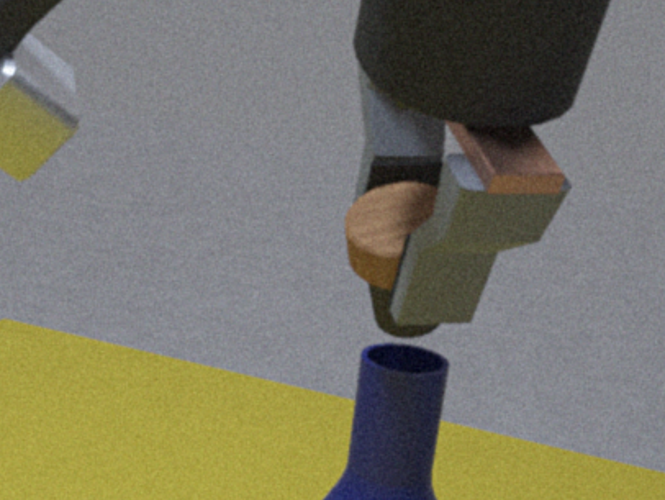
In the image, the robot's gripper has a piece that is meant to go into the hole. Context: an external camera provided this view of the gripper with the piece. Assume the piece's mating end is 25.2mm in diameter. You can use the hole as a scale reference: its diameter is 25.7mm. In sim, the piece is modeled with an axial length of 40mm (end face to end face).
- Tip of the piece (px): (409, 314)
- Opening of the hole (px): (405, 358)
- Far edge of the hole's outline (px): (407, 345)
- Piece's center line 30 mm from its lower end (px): (404, 242)
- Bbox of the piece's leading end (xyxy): [374, 290, 444, 338]
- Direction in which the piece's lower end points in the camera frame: [0.12, 0.69, 0.72]
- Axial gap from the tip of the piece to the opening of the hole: 16 mm
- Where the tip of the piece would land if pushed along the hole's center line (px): (402, 359)
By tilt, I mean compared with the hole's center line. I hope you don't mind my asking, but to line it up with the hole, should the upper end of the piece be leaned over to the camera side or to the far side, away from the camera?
Far side
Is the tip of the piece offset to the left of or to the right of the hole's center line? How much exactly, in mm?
Left, 1 mm
